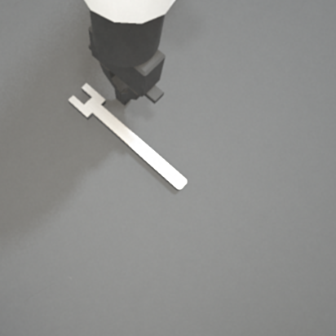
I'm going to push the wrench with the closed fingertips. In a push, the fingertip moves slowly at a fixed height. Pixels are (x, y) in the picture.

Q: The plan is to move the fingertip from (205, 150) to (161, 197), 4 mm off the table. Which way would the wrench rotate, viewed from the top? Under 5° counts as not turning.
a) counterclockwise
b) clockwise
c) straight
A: b
